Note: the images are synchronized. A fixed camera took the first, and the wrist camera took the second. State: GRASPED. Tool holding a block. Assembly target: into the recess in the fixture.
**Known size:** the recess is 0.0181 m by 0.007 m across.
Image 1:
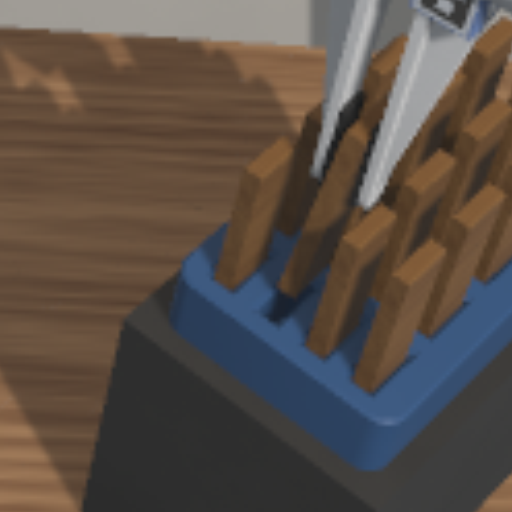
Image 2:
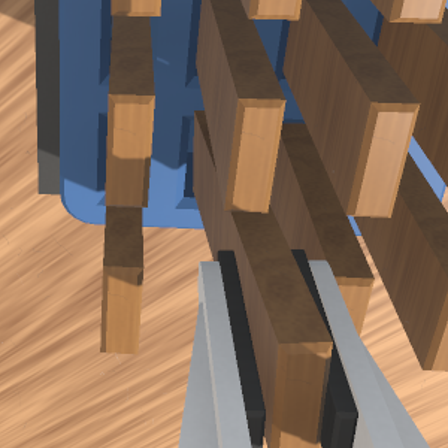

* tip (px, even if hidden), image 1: (301, 277)
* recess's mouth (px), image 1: (287, 296)
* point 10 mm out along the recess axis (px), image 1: (294, 274)
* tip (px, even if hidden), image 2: (208, 148)
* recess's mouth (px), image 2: (204, 164)
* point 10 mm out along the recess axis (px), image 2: (209, 191)
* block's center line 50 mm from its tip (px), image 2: (266, 309)
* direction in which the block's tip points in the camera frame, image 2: [0.02, -0.45, 0.89]
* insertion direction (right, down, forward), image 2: [0.08, -0.50, 0.86]
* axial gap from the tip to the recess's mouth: 3 mm
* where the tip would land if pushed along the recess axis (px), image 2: (206, 140)
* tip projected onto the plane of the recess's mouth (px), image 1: (299, 285)
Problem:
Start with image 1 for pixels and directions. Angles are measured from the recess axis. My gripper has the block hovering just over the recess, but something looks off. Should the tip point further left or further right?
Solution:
Further right.
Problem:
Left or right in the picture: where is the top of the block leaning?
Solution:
Right
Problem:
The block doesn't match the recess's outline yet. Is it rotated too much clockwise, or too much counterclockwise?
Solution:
It's rotated too much counterclockwise.
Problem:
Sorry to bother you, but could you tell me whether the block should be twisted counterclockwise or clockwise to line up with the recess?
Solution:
Clockwise
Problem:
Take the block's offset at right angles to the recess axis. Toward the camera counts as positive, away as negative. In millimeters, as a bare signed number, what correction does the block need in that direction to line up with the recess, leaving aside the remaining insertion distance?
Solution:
5
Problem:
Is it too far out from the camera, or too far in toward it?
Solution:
Too far out from the camera, 5 mm.
